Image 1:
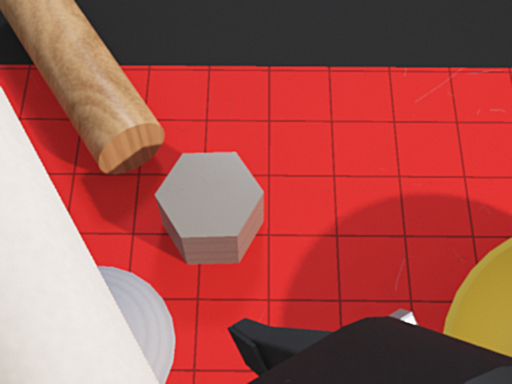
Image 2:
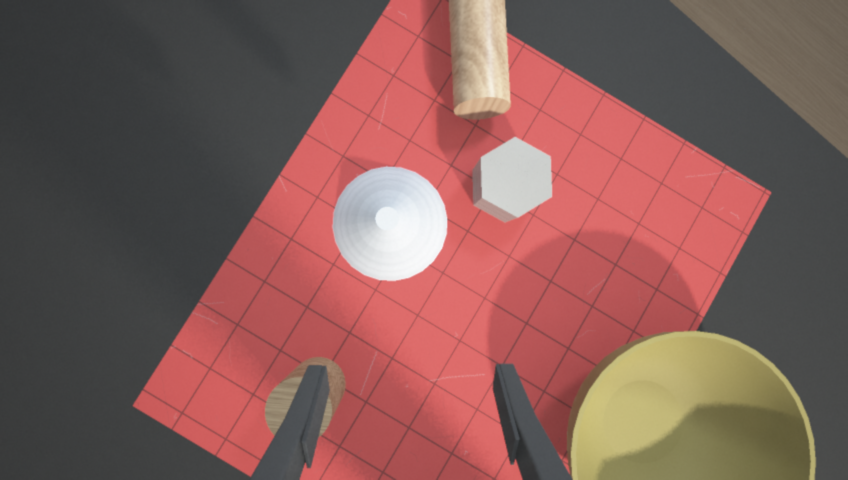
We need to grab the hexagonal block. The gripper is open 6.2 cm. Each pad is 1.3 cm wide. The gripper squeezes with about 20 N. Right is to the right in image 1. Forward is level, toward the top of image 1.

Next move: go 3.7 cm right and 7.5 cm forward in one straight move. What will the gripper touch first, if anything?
Nothing
